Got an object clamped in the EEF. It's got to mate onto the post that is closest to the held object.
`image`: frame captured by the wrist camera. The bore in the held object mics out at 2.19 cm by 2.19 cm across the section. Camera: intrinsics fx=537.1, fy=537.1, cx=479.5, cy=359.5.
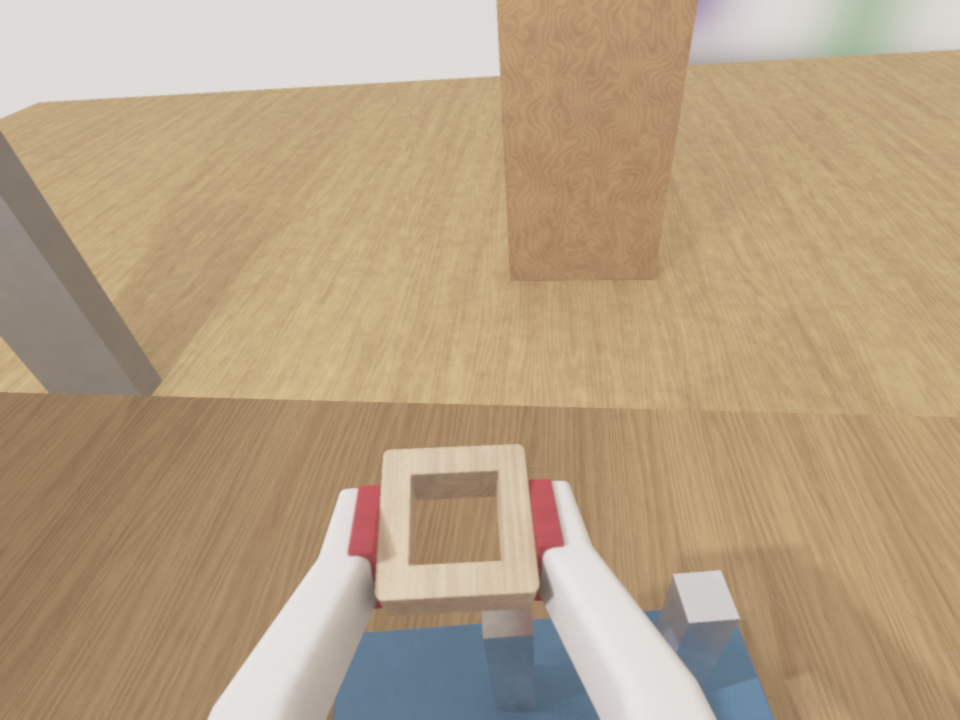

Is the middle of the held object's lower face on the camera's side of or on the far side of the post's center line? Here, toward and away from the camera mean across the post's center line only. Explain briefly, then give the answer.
Leading end at [457, 538], post at [506, 611]
Gap along the axis ≈ 23.0 mm
Pushed straight on, it lands at [466, 580]
Its miss has a component of 37.4 px away from the camera
Scale that way ≈ 3.47 px/mm
Offset = 37.4 / 3.47 = 10.8 mm
Final answer: far side
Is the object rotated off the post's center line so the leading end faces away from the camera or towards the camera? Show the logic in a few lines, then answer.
If it were straight, the object would be seen about 31° from end-on
It's seen about 18° from end-on
Its upper end leans 31 - 18 = 13° towards the camera, so its leading end points away from the camera
Final answer: away
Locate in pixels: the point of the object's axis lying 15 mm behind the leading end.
[455, 518]
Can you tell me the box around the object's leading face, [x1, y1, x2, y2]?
[385, 471, 533, 616]
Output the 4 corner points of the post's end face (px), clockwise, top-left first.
[480, 589], [527, 585], [533, 634], [482, 638]
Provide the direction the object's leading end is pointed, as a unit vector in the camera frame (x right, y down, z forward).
[-0.01, 0.59, 0.81]
